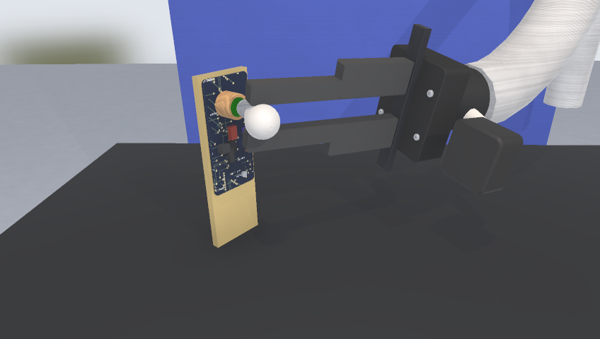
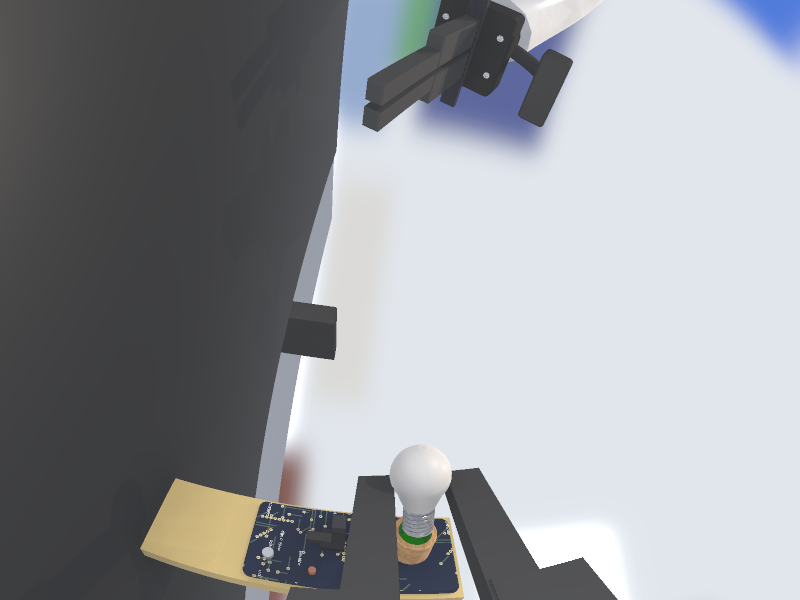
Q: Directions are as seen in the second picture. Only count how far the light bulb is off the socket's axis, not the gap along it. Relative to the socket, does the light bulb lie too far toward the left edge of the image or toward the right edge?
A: It lies too far toward the right edge.
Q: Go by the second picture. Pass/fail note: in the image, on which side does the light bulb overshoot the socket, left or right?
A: Right
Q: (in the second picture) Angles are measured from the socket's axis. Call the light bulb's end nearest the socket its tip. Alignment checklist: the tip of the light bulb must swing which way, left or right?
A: left
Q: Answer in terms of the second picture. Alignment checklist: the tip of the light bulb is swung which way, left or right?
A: right
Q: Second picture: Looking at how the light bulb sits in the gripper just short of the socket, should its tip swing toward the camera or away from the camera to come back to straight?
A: Its tip should swing 14° away from the camera.
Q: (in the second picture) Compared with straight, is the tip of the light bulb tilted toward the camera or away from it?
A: The tip is tilted 14° toward the camera.
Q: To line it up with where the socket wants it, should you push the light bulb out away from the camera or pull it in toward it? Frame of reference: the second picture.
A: Push out
